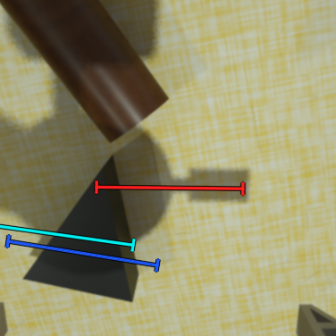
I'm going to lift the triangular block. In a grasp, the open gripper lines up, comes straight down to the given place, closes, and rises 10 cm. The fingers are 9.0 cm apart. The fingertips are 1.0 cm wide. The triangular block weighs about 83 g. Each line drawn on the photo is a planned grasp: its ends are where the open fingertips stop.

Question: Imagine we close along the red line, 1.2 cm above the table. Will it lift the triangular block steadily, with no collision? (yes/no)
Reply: no
